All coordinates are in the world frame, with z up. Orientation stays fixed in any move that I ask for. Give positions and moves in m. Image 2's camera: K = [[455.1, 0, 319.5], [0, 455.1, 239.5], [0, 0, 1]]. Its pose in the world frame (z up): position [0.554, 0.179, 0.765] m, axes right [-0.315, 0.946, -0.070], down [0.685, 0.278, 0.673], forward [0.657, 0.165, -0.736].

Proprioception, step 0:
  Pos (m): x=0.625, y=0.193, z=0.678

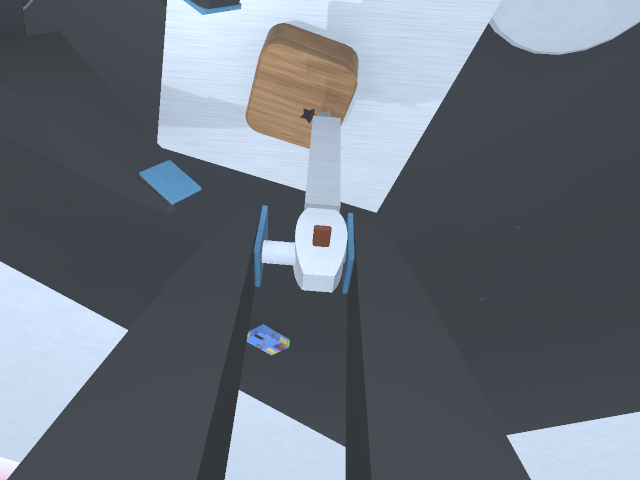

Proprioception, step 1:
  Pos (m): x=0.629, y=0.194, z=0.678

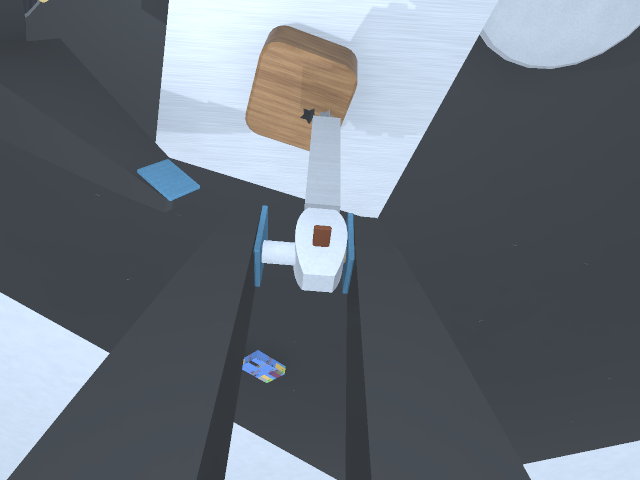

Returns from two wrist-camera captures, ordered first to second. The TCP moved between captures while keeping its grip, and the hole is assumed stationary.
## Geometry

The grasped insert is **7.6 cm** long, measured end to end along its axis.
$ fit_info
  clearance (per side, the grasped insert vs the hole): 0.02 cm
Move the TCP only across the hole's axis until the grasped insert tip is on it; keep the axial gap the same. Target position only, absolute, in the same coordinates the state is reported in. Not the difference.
x=0.631, y=0.188, z=0.678
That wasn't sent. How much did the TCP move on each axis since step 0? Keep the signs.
x=0.004, y=0.001, z=0.000
